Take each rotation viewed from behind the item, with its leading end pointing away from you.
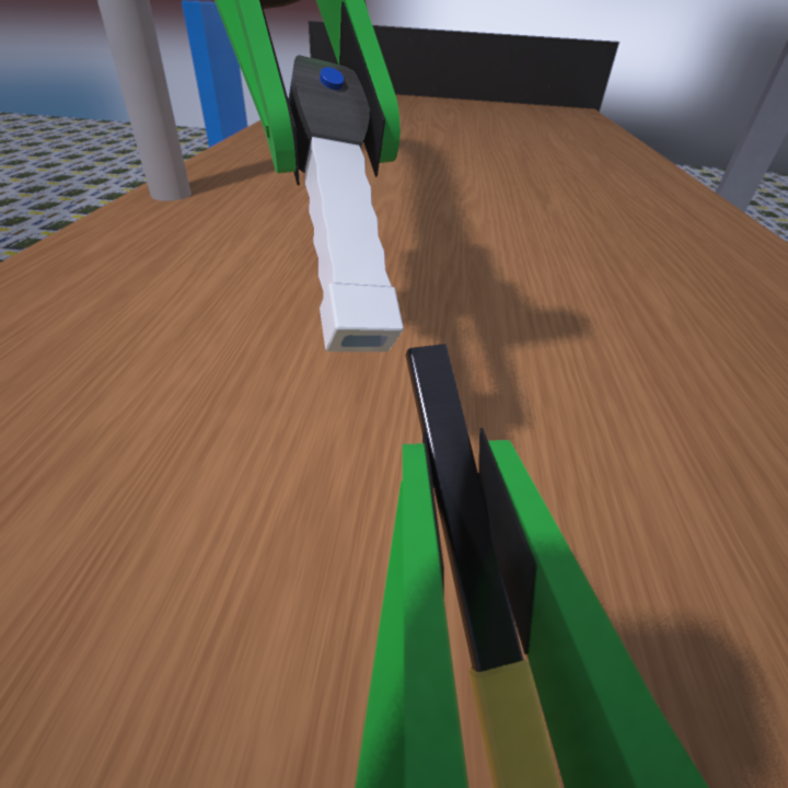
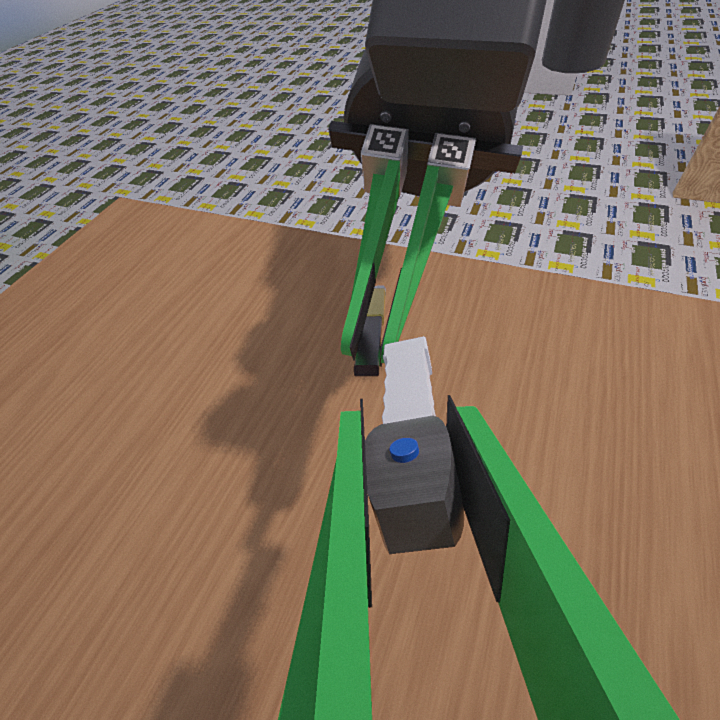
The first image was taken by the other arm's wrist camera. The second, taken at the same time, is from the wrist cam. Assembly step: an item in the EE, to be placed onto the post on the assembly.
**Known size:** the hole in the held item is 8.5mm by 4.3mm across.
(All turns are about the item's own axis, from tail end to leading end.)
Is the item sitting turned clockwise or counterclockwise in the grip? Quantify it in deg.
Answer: 13° counterclockwise
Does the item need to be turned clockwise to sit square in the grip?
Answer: yes
